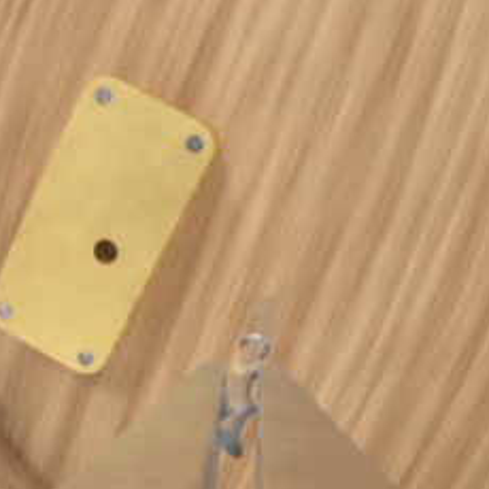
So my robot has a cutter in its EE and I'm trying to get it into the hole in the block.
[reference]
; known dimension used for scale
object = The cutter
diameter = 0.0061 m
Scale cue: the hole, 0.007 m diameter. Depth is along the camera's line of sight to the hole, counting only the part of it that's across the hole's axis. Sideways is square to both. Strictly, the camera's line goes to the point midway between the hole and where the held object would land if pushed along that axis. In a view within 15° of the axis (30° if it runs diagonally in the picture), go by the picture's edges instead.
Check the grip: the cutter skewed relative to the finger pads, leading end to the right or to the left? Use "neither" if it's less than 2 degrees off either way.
right
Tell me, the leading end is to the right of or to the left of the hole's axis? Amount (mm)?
43.2 mm right
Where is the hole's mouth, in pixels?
[105, 251]
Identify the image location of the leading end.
[265, 304]
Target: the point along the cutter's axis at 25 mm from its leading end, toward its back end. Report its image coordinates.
[255, 340]
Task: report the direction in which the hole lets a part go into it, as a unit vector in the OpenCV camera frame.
[0.02, -0.16, 0.99]
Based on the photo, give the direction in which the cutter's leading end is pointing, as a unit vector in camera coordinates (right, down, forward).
[0.11, -0.15, 0.98]
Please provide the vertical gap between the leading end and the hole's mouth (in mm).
8.7
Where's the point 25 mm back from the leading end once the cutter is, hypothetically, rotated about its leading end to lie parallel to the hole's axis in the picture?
[266, 340]
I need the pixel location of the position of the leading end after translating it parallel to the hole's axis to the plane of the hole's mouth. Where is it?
[264, 294]
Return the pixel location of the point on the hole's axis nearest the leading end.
[96, 259]
